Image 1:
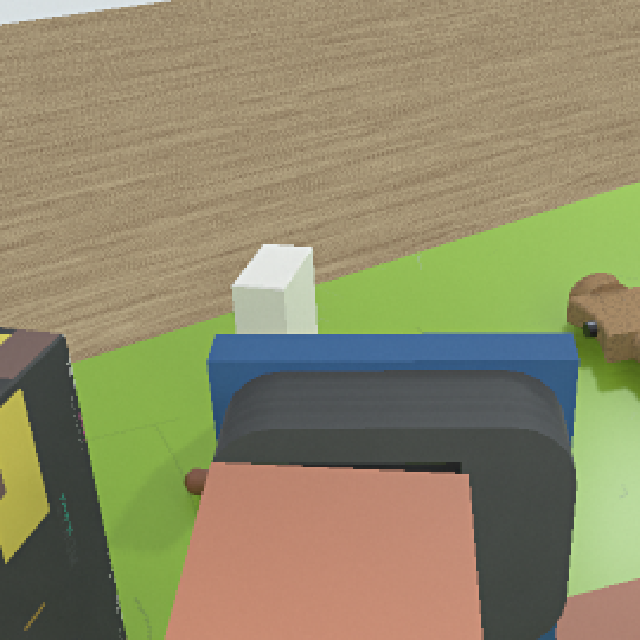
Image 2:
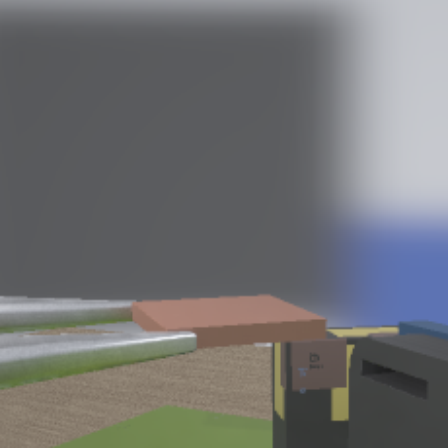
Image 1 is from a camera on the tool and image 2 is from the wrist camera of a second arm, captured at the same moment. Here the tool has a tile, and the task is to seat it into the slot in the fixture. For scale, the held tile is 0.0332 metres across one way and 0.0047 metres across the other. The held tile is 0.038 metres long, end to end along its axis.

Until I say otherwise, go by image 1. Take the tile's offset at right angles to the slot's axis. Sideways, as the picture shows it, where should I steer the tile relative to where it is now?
Further right
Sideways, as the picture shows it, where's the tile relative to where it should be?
Too far left
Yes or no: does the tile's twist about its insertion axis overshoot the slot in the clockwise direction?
Yes
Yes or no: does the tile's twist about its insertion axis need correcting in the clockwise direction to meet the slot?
No
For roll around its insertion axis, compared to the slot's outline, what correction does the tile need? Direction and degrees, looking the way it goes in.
Counterclockwise 4°
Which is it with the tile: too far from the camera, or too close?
Too close to the camera, 19 mm.
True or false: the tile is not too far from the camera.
True
